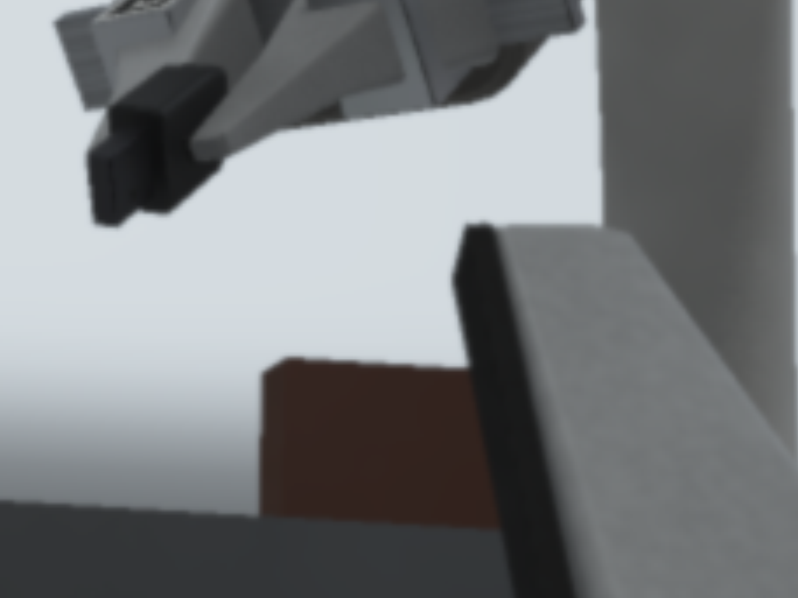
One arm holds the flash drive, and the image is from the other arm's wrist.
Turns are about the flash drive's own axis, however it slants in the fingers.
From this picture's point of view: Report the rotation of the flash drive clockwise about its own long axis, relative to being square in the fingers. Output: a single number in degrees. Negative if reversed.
+13.8

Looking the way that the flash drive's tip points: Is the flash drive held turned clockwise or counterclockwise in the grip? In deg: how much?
13.8° counterclockwise

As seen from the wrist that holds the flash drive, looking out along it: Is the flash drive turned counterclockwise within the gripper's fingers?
Yes
